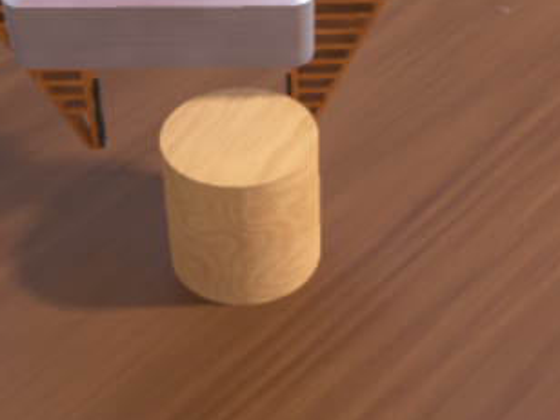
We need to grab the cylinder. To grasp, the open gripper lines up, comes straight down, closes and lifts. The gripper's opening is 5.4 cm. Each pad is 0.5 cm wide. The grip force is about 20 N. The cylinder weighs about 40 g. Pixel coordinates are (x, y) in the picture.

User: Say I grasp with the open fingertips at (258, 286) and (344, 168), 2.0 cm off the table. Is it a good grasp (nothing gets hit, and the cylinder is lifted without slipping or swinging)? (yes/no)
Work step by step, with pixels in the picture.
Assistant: Way in: clear.
The fingers overlap it by 2.4 cm from their tips.
They meet a corner or a slope.
That's too steep for friction to hold.
Answer: no
